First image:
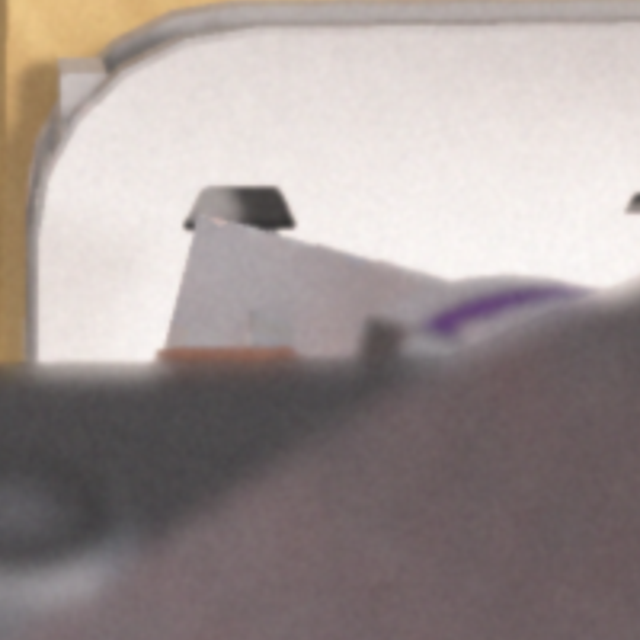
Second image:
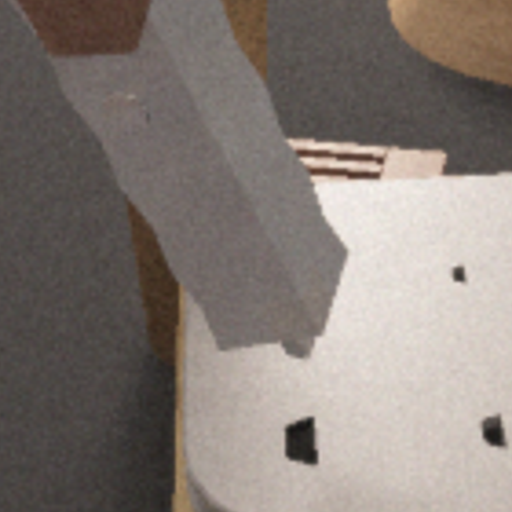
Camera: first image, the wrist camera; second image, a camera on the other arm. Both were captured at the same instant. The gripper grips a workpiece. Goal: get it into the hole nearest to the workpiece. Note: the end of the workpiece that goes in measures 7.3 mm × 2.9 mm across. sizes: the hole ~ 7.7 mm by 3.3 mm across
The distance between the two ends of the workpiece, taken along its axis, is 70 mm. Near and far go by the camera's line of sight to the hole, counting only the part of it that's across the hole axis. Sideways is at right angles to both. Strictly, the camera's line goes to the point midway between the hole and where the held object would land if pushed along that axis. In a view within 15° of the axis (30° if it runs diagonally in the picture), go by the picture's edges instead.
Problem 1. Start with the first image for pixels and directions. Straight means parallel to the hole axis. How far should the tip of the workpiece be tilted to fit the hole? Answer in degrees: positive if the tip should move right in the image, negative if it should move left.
+9°
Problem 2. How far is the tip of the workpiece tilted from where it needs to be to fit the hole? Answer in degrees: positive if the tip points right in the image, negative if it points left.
-9°
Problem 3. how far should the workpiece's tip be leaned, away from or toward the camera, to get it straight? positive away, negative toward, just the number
-20°
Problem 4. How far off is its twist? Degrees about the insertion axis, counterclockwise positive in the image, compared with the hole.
-17
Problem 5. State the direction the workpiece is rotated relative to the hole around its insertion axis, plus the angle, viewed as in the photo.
clockwise, 17°
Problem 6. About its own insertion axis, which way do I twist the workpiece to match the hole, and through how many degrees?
Counterclockwise, through 17 degrees.
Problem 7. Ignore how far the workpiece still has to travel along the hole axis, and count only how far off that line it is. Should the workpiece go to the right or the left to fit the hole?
It should go to the right.
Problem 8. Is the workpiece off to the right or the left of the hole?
It's off to the left.
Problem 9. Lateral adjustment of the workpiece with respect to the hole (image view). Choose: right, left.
Right
